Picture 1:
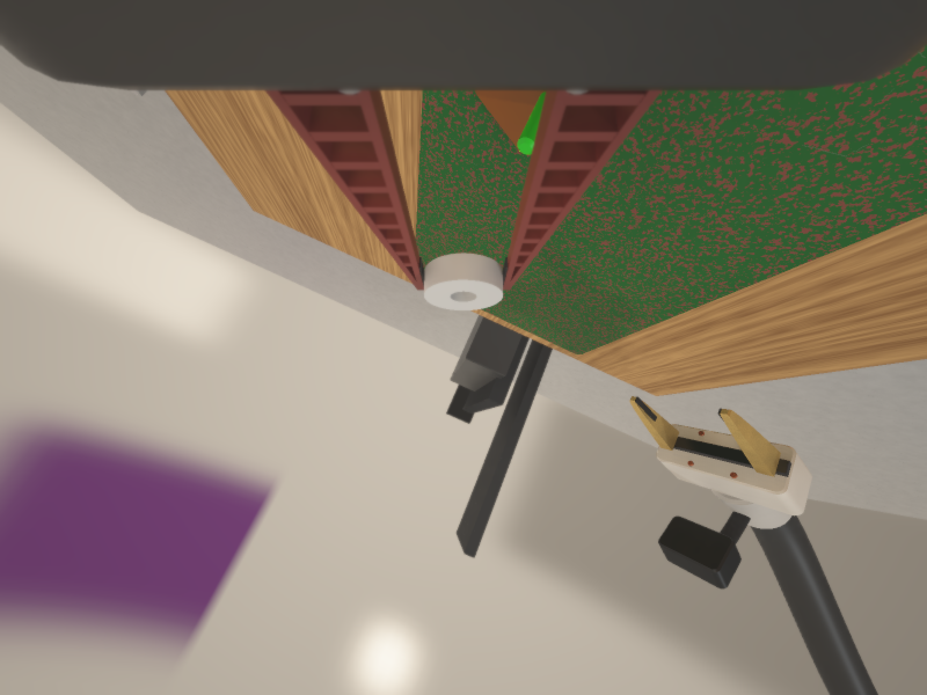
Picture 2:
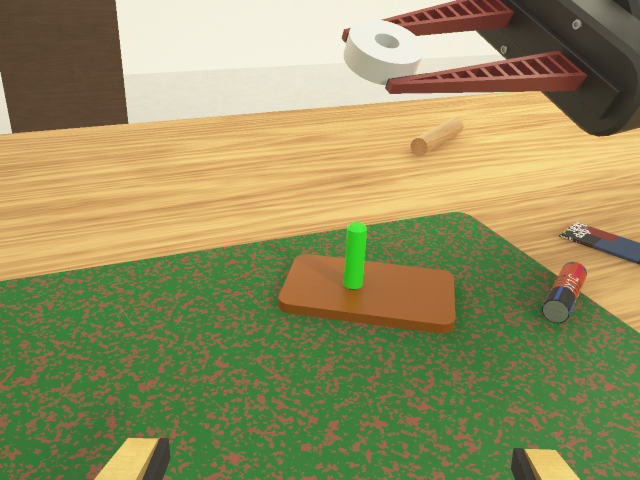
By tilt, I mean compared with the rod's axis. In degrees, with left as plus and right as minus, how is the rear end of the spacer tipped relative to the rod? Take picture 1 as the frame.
-23°
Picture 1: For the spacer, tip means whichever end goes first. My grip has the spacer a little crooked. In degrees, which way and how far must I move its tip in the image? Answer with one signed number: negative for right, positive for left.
-23°
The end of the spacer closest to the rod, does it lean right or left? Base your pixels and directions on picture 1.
It leans left.
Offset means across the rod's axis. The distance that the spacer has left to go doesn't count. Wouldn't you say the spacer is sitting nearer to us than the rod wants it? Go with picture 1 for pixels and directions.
Yes
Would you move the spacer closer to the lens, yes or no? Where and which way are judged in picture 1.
No
